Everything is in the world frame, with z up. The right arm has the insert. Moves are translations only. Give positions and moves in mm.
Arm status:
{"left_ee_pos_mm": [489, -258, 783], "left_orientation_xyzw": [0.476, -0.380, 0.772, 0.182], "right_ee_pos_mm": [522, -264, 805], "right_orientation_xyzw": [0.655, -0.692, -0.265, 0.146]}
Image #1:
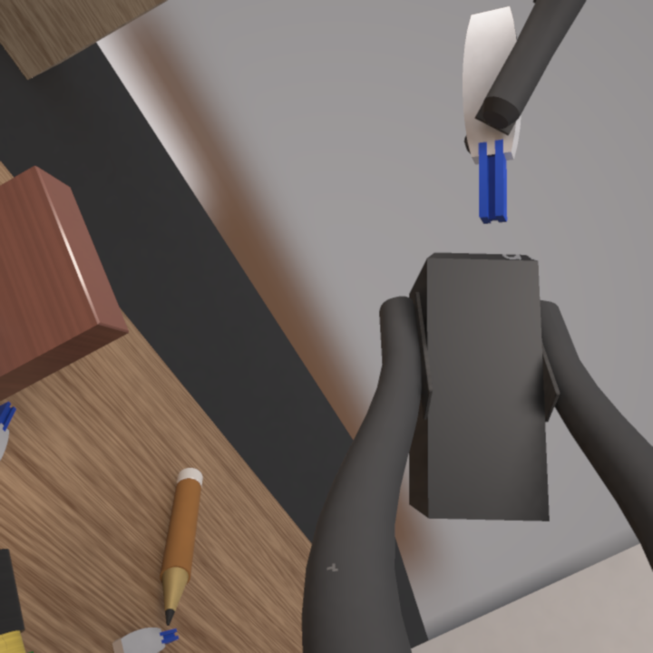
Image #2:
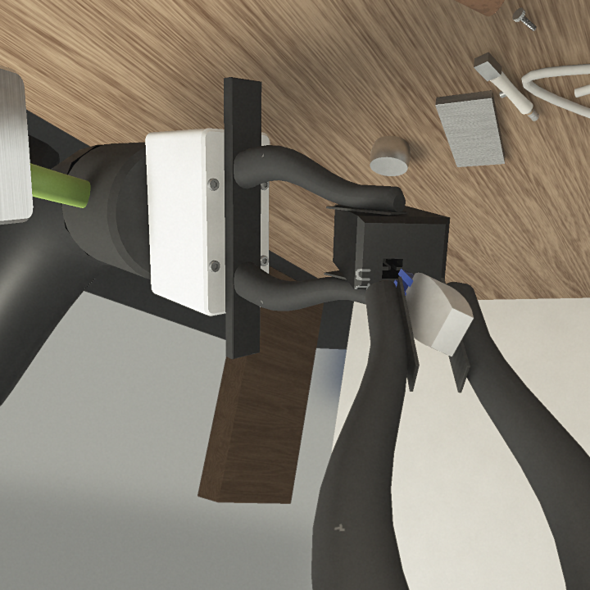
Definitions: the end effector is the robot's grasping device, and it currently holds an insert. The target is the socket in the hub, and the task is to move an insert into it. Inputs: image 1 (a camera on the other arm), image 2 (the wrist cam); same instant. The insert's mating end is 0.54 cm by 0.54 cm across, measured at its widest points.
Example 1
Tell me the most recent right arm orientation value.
[0.655, -0.692, -0.265, 0.146]
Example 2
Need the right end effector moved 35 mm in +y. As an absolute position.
[522, -229, 805]
